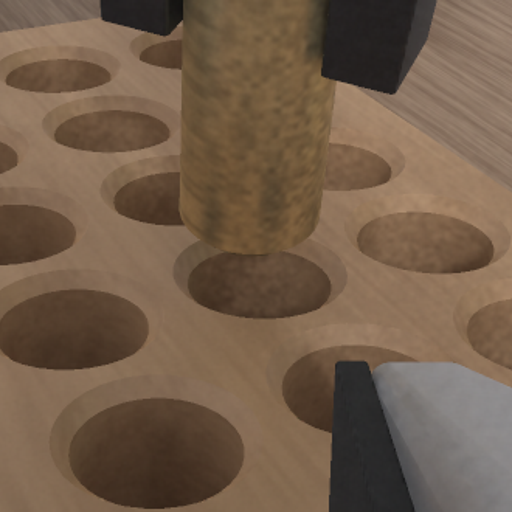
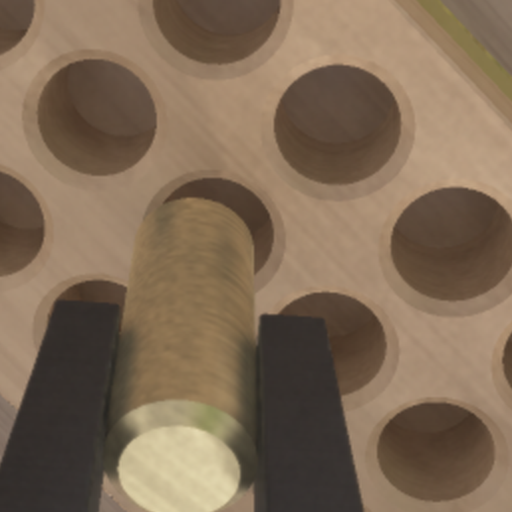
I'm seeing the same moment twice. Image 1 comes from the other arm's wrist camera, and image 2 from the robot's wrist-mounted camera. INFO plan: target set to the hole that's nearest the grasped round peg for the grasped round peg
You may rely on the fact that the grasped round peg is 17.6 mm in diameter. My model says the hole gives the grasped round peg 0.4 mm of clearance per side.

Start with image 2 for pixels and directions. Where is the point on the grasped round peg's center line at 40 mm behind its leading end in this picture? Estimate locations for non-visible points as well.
[182, 418]

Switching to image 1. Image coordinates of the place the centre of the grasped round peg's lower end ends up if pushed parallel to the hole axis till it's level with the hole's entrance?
[247, 262]

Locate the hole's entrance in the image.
[259, 271]

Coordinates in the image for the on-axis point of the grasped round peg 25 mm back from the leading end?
[261, 44]

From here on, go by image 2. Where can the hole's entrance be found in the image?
[212, 238]

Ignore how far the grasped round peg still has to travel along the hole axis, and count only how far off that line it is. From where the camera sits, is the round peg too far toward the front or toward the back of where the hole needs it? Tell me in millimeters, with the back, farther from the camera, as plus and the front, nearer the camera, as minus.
-0.9 mm

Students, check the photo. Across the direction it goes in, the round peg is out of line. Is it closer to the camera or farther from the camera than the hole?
Closer

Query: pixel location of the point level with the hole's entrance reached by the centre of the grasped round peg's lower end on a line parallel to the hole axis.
[198, 228]

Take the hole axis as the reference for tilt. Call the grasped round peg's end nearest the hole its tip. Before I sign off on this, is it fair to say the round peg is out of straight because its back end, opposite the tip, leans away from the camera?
Yes

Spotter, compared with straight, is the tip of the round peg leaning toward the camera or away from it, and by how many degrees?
Toward the camera, 8°

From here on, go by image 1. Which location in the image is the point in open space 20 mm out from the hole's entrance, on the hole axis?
[266, 124]

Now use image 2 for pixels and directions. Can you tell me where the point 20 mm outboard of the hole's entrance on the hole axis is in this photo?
[197, 291]

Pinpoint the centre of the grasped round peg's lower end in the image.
[193, 243]

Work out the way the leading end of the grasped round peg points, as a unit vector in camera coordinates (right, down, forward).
[0.07, -0.50, 0.86]

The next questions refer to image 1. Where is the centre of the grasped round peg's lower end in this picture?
[248, 221]

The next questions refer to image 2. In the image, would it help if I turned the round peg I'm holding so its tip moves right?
Yes

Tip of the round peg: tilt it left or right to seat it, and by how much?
Right by 7°

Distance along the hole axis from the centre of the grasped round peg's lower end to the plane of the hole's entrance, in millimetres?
6.0 mm
